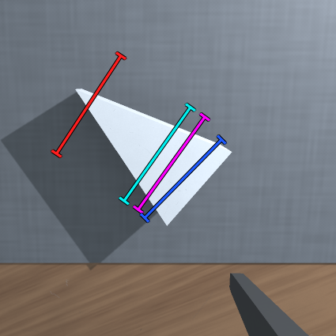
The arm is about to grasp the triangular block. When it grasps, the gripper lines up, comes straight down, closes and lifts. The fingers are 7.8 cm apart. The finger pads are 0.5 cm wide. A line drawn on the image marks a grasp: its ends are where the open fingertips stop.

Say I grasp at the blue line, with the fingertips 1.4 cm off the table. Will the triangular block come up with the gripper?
Yes
